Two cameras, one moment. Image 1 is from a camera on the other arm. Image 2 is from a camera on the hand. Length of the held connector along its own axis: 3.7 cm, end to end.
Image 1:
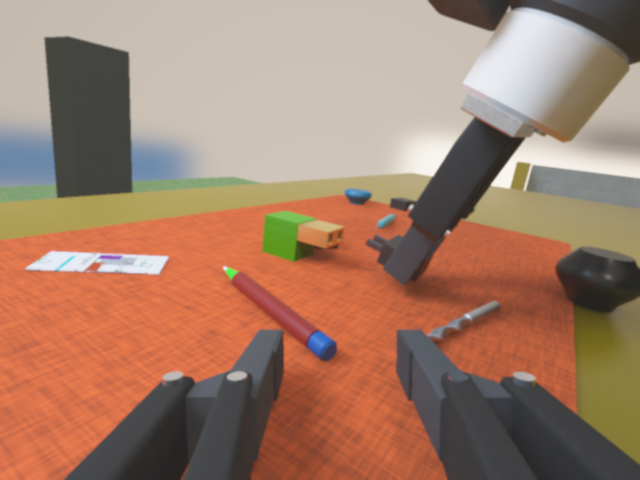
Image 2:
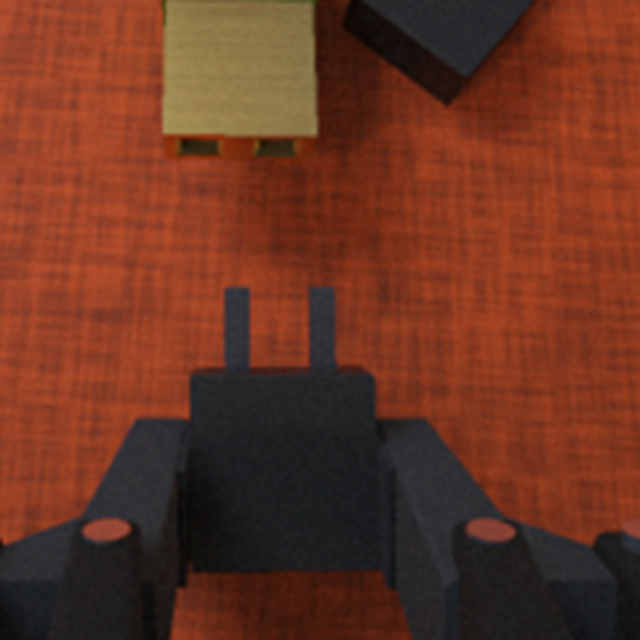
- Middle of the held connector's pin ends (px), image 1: [371, 239]
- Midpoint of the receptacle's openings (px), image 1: [335, 237]
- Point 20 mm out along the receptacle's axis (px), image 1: [363, 244]
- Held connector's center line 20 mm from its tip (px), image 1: [399, 253]
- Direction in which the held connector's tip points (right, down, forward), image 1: [-0.81, -0.43, 0.39]
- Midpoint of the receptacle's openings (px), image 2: [238, 147]
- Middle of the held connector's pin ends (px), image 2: [278, 286]
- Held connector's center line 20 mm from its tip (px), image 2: [281, 429]
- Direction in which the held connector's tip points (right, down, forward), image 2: [-0.01, -1.00, 0.09]
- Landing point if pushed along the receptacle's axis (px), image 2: [275, 140]
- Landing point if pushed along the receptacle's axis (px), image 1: [340, 231]
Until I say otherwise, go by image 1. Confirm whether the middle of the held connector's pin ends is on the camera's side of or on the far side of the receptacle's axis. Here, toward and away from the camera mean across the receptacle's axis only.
Far side
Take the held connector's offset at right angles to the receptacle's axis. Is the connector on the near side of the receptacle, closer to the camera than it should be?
No
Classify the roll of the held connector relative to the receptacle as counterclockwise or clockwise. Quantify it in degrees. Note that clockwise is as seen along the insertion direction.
3 degrees counterclockwise
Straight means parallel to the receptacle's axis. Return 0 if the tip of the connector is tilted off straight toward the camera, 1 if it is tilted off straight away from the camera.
0
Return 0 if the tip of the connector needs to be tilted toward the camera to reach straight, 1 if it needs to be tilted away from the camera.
1
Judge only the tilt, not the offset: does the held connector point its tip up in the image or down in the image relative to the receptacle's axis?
Up
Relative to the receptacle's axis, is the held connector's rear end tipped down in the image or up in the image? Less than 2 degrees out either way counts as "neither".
Down
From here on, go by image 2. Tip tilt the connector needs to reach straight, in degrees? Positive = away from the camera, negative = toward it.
+12°
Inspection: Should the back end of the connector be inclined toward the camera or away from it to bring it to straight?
The back end should be inclined 12° toward the camera.
